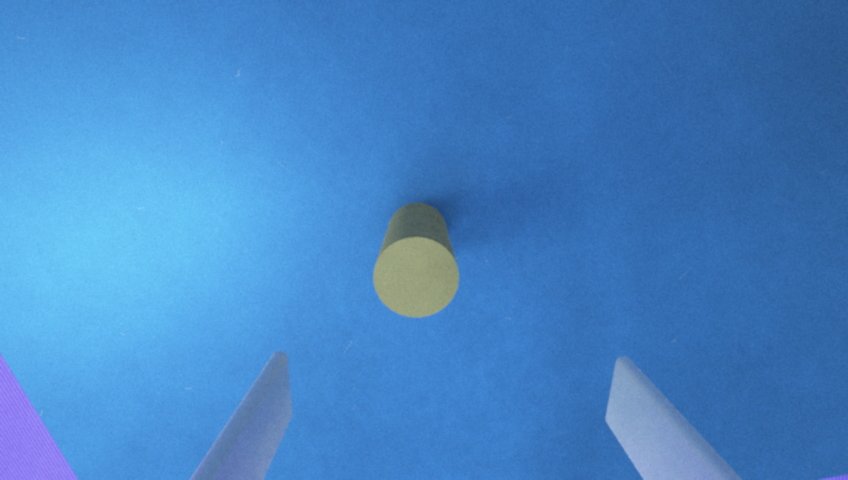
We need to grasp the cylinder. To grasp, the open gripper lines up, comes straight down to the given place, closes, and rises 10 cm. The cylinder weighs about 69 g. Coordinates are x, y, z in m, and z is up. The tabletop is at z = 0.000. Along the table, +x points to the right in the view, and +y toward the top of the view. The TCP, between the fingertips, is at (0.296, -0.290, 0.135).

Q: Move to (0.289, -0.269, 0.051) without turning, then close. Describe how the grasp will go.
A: It's held firmly, and lifts cleanly.

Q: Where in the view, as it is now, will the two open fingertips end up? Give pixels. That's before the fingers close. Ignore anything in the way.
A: (331, 232) and (516, 236)

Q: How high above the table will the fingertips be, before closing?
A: 0.051 m
